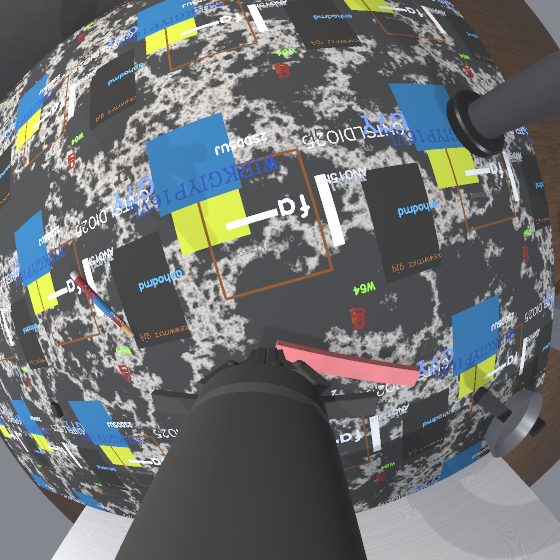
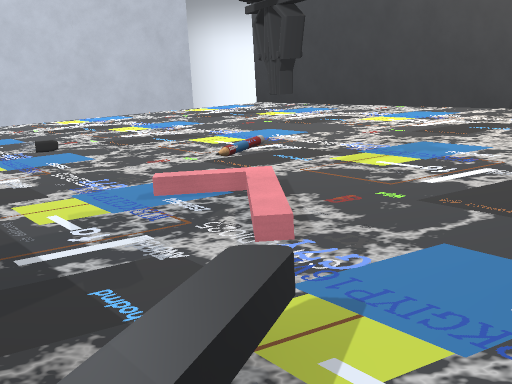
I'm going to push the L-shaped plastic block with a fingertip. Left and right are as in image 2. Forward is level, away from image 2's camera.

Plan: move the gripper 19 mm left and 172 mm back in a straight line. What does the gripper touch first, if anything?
Nothing
